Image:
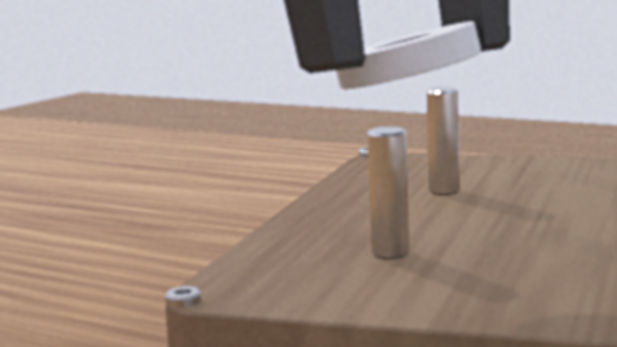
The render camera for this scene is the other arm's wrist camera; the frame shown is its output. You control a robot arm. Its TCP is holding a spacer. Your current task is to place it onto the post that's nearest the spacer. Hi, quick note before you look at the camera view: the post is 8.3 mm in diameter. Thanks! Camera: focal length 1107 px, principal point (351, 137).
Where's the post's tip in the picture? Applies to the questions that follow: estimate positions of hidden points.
(386, 130)
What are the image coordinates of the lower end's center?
(410, 70)
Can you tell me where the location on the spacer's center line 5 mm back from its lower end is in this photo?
(404, 46)
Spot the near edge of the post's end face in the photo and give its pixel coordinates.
(386, 133)
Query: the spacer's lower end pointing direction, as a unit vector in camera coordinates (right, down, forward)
[0.26, 0.96, 0.12]
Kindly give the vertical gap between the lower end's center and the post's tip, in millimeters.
14
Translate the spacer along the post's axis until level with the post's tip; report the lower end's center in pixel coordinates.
(412, 139)
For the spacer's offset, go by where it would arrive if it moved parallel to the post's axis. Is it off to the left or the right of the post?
right
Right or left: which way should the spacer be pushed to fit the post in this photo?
It should be pushed to the left.
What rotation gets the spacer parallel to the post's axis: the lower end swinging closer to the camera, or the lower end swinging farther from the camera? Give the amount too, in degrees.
3 degrees farther
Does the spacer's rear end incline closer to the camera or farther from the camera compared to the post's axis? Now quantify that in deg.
3 degrees farther
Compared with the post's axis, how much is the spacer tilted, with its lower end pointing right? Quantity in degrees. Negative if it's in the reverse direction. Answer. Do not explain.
13
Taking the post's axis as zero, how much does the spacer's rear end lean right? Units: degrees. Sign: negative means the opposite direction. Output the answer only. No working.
-13
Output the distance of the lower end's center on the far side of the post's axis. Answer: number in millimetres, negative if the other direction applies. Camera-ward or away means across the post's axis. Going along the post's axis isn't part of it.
-11
